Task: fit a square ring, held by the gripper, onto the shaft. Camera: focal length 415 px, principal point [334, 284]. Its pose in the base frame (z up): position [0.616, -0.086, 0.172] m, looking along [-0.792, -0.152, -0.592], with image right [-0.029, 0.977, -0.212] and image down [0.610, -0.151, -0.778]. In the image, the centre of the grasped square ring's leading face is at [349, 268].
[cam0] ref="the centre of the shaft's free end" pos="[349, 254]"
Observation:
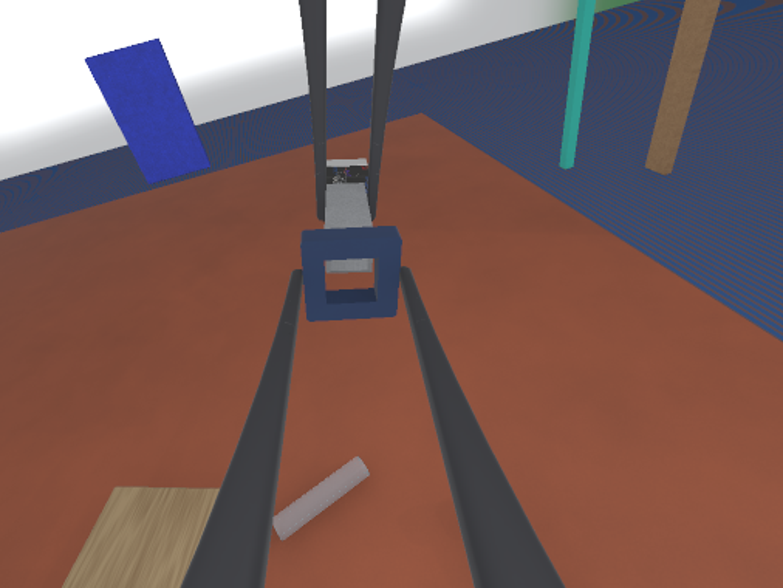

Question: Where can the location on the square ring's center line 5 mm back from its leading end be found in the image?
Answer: [350, 276]

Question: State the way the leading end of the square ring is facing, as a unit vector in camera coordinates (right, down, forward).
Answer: [-0.05, -0.56, 0.83]

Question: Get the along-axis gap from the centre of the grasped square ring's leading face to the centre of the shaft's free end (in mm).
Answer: 1

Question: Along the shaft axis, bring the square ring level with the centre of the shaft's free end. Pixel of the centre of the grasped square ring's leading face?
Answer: [349, 266]

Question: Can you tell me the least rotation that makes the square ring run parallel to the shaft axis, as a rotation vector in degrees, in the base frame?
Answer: [0, -3, -2]

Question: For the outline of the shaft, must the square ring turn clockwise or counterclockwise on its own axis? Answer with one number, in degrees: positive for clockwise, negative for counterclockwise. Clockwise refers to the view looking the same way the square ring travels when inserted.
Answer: 0

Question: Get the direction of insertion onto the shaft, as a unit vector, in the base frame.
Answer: [-1.00, -0.05, -0.09]

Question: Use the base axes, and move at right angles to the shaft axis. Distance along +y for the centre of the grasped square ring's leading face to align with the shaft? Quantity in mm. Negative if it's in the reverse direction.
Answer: 1

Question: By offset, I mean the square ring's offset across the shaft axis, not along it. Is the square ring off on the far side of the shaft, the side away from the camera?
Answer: Yes

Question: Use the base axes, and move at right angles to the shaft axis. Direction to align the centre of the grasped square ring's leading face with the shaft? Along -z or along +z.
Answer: +z

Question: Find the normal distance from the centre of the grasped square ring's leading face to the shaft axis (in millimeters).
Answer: 5
